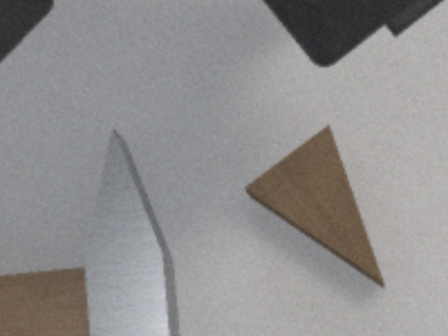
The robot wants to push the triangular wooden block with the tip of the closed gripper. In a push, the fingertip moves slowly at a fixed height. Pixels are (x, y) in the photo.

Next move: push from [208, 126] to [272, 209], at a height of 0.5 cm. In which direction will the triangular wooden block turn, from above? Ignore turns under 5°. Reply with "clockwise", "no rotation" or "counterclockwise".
counterclockwise
